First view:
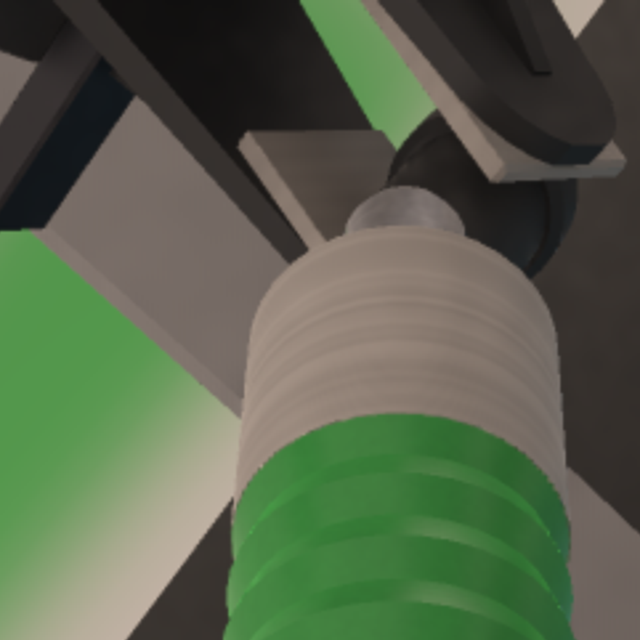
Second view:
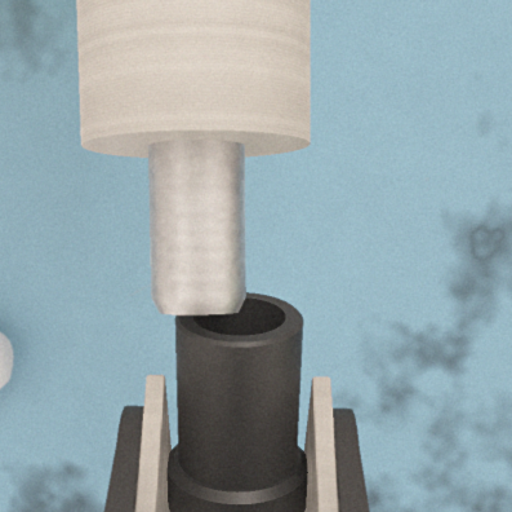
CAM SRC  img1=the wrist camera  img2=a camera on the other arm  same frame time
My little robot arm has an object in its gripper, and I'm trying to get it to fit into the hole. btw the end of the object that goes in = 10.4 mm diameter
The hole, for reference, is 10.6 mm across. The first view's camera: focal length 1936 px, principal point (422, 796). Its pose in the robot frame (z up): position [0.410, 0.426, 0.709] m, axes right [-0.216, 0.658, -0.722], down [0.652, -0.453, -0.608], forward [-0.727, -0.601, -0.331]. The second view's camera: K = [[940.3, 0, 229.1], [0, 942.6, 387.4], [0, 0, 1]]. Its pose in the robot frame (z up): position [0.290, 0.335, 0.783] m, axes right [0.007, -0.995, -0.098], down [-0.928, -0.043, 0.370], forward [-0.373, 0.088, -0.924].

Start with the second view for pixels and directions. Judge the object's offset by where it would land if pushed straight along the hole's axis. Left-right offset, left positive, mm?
5 mm
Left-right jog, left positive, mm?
-5 mm
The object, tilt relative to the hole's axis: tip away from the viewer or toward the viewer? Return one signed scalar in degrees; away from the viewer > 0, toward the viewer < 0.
-21
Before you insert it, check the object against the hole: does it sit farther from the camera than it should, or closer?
Closer
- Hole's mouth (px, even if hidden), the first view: (410, 285)
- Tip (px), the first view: (405, 231)
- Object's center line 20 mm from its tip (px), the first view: (403, 377)
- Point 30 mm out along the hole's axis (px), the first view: (288, 436)
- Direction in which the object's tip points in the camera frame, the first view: [0.00, -0.76, 0.65]
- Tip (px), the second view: (198, 312)
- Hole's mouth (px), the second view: (239, 315)
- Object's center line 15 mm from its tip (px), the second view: (196, 172)
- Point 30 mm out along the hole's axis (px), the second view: (242, 36)
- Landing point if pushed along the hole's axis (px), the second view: (199, 327)
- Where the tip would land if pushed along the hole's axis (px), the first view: (411, 223)
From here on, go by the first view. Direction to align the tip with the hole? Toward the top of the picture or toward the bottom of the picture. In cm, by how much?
0.6 cm down
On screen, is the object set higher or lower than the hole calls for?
higher
